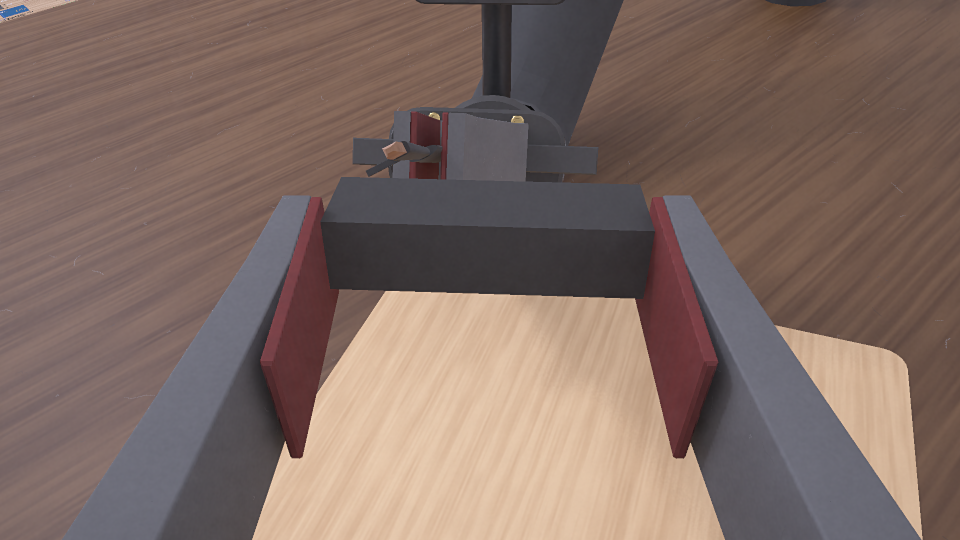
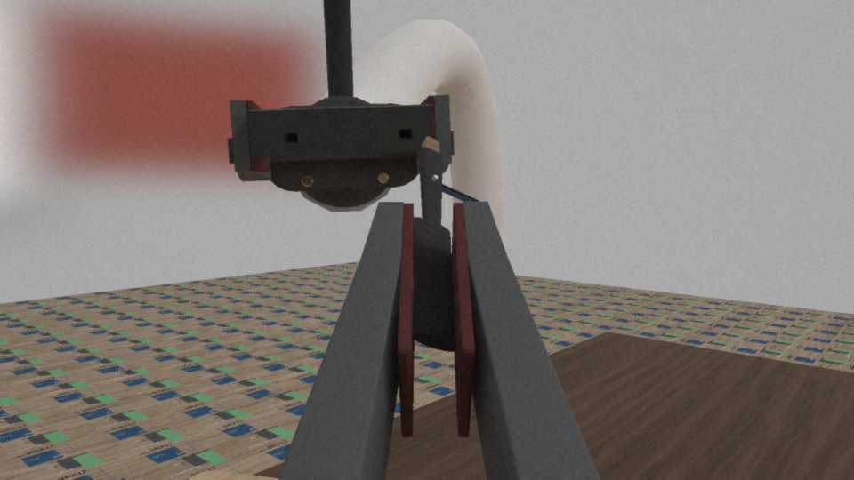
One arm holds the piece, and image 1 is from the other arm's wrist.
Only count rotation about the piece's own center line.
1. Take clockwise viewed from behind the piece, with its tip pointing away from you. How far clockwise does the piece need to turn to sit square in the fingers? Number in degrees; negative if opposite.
-29
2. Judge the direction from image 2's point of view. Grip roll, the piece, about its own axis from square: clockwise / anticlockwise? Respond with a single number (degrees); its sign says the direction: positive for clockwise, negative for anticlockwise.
29
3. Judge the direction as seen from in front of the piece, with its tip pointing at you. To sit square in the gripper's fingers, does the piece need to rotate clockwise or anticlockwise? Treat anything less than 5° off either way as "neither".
Clockwise
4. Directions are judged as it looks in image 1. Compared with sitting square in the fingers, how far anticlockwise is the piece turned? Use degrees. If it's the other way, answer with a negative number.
29
